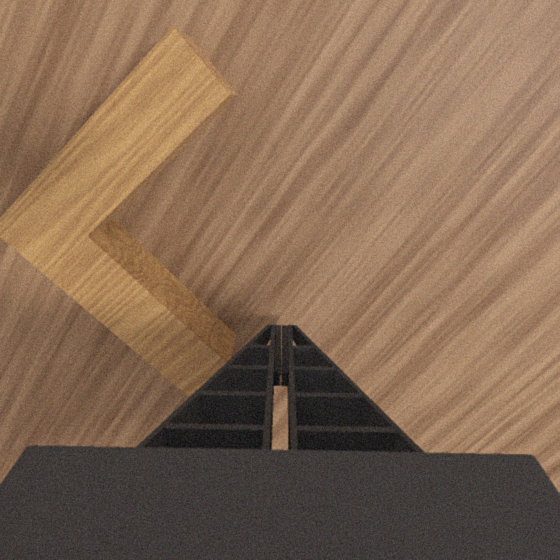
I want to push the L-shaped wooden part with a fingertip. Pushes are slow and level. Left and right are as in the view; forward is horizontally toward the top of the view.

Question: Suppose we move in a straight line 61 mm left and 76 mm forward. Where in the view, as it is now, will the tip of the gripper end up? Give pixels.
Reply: [83, 116]

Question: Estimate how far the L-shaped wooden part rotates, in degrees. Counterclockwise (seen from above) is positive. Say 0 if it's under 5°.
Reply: 20

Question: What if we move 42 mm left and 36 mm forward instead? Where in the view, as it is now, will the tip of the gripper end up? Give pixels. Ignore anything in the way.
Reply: [161, 241]

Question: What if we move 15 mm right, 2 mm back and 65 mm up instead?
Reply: [343, 481]

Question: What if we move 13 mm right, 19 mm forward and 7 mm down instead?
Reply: [315, 279]

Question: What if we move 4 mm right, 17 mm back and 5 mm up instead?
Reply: [292, 377]
